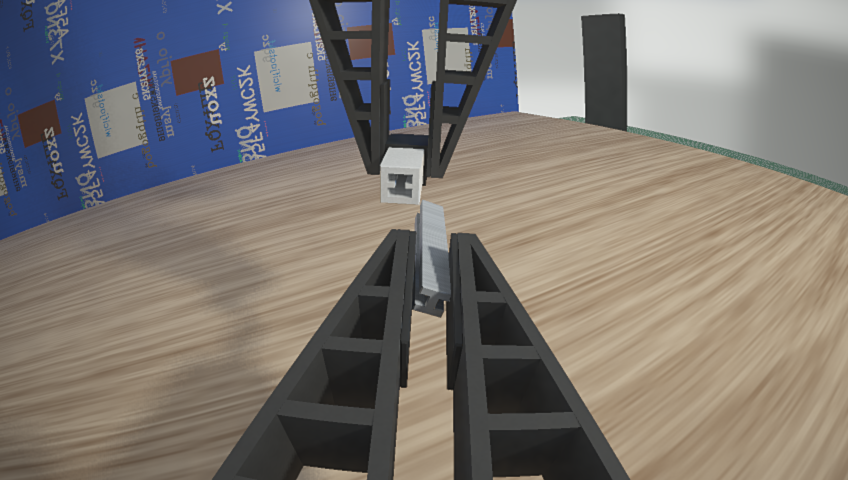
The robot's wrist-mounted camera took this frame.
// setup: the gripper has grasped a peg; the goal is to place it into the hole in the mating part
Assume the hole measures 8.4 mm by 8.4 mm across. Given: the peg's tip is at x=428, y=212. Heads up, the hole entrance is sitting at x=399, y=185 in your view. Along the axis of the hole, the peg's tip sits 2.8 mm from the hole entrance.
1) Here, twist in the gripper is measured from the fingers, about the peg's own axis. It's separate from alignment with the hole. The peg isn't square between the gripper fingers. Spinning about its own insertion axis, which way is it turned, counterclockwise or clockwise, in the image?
clockwise
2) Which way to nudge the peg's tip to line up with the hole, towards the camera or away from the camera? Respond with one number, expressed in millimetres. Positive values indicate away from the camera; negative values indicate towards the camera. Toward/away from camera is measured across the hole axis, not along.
-6.6
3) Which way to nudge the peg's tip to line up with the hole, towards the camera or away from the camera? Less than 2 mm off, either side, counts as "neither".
towards
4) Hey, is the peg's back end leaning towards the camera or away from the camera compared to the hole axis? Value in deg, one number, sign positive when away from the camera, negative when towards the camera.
0
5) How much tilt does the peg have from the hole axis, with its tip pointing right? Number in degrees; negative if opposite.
-3
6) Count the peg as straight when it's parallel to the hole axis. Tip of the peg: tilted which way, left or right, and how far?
3° to the left
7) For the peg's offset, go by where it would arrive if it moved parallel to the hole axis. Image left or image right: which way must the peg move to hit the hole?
Image left
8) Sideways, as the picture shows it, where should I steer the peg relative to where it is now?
Further left
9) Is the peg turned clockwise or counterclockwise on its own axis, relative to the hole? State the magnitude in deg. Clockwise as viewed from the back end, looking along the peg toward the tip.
clockwise, 18°
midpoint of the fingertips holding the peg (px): x=431, y=257
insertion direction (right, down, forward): [0.04, -0.46, 0.89]
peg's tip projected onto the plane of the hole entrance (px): x=429, y=208
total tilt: 3°
